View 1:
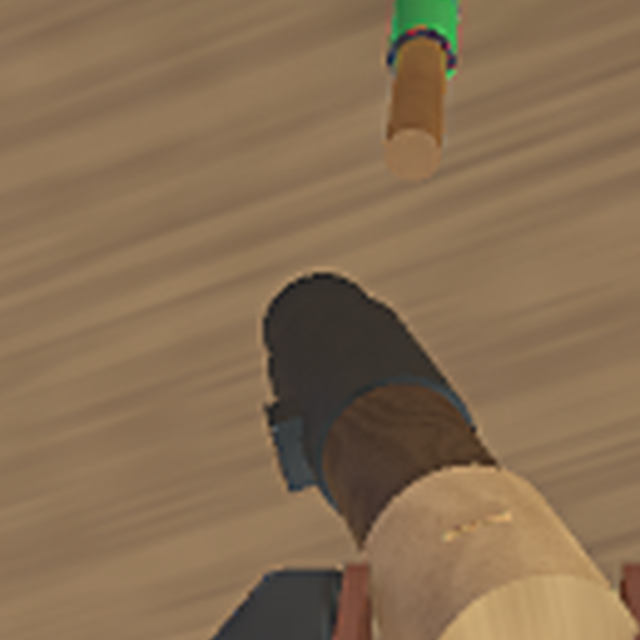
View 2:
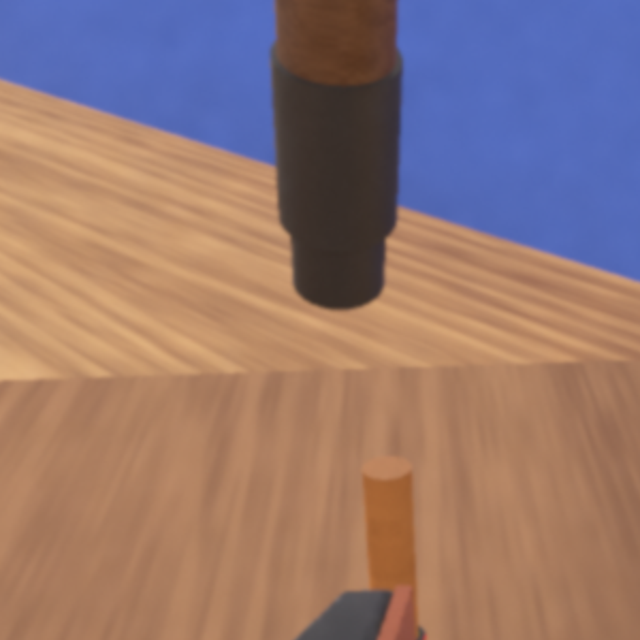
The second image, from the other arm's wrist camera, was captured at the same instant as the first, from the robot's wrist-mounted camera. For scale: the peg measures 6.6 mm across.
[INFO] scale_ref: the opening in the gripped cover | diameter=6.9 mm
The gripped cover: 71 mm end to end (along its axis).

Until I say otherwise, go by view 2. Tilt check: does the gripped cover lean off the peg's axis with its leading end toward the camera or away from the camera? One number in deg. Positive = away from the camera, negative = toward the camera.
20
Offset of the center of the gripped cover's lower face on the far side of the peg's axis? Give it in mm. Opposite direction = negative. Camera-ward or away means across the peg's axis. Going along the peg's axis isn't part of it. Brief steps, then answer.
View 2: leading end at (339, 282), peg at (387, 467)
View 1: leading end at (318, 326), peg at (412, 155)
Let g be the gap along the axis, d the offset away from view 2's camera, and s the offset to the right in view 2
s ≈ -4.9 mm
In view 2 it looks 25.3 mm out along the axis: 0.88 g + 0.47 d + 0.01 s = 25.3
In view 1 it looks -8.2 mm across the axis (right is positive): -0.87 d - 0.5 s = -8.2
Solving: g = 22.3 mm, d = 12.2 mm
Final answer: 12.2
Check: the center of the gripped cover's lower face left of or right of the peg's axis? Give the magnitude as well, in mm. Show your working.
Leading end at (339, 282), peg at (387, 467)
Gap along the axis ≈ 22.1 mm
Pushed straight on, it lands at (348, 429)
Its miss has a component of 35.9 px left
Scale that way ≈ 7.37 px/mm
Offset = 35.9 / 7.37 = 4.9 mm
Final answer: Left, 4.9 mm
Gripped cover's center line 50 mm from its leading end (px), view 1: (448, 538)
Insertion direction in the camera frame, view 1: [0.00, -0.51, 0.86]
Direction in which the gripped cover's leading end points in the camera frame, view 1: [-0.30, -0.32, 0.90]
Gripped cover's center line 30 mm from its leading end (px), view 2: (337, 82)
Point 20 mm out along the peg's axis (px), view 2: (379, 328)
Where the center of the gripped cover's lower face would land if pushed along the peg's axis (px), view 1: (335, 227)
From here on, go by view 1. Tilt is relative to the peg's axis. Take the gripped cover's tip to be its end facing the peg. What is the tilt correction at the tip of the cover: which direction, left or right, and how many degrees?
Right, 16°
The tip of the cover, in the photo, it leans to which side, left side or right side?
left
